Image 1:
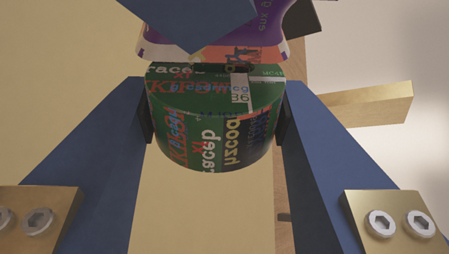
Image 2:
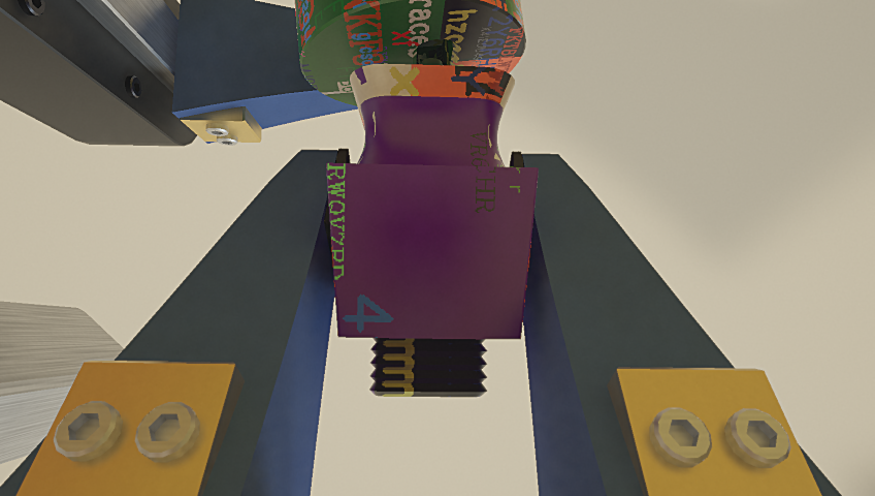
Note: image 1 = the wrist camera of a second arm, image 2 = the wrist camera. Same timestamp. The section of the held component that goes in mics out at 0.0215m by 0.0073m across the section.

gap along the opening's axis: 2.4 mm
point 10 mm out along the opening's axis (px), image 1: [222, 38]
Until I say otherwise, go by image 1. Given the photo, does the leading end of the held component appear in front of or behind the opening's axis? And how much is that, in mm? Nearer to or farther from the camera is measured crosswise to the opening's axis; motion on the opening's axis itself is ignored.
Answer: in front, 1.0 mm
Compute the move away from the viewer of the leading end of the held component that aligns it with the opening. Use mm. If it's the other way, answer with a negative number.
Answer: 1.0
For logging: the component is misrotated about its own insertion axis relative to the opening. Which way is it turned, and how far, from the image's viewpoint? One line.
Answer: counterclockwise 2 degrees
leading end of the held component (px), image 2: [431, 72]
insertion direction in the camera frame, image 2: [-0.12, -0.99, 0.13]
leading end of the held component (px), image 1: [212, 60]
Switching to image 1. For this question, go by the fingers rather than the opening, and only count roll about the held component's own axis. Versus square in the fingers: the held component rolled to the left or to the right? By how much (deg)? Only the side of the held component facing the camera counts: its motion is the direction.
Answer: left, 1°
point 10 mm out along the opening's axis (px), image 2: [439, 111]
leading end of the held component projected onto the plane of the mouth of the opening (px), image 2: [429, 61]
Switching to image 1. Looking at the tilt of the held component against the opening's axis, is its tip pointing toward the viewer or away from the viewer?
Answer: away
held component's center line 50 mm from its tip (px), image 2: [427, 310]
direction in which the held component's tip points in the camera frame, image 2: [0.01, -0.99, 0.13]
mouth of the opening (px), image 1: [221, 65]
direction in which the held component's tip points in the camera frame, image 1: [-0.05, 0.65, 0.76]
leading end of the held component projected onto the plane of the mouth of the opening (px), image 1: [212, 67]
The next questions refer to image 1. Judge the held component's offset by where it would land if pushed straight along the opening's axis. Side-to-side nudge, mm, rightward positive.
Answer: 3.0 mm
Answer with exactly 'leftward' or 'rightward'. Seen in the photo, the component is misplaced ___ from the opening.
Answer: leftward
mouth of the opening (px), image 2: [433, 68]
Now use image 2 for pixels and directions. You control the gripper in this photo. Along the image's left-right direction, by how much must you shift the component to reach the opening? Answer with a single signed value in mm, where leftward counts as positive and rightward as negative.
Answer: -0.7 mm
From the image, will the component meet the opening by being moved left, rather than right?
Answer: No
